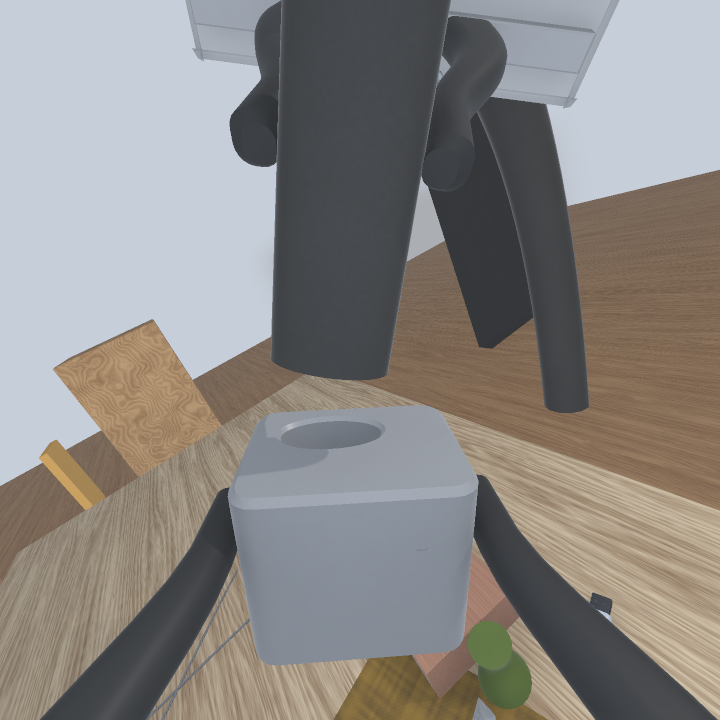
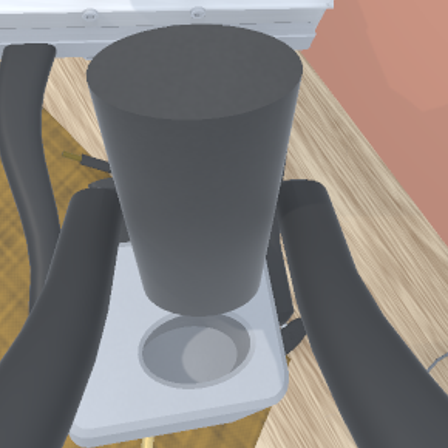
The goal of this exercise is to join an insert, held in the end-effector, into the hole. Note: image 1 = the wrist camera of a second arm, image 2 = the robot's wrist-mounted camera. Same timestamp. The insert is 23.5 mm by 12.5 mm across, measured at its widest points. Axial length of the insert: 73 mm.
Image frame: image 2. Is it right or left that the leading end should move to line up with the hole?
Right

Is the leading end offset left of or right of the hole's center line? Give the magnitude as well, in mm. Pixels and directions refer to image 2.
Left, 2.1 mm

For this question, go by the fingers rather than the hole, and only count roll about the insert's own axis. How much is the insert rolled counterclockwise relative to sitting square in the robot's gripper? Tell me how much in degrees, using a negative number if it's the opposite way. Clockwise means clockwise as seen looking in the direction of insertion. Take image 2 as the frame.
0

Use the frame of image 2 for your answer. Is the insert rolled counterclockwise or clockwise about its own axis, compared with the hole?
Clockwise

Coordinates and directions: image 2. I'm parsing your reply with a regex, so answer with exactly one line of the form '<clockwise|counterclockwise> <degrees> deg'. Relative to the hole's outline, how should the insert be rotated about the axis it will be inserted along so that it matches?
counterclockwise 7 deg

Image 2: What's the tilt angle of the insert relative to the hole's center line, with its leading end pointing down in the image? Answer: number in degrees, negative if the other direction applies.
+3

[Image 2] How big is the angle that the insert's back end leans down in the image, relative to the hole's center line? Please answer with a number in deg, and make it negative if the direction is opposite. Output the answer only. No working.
-3

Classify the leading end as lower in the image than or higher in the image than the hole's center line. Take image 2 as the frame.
Higher

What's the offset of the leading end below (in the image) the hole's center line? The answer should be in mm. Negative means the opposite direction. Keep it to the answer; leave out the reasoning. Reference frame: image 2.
-8.0
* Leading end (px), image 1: (329,364)
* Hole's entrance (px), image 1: (331,431)
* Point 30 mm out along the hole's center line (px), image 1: (323,306)
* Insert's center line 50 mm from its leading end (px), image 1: (360,53)
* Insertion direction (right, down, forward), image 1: [0.03, 0.94, 0.34]
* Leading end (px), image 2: (201,281)
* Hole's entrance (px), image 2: (198,346)
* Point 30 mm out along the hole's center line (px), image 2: (221,316)
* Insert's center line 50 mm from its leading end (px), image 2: (197,165)
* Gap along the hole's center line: 20.0 mm
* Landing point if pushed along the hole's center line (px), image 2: (188,304)
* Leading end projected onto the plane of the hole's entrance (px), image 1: (334,450)
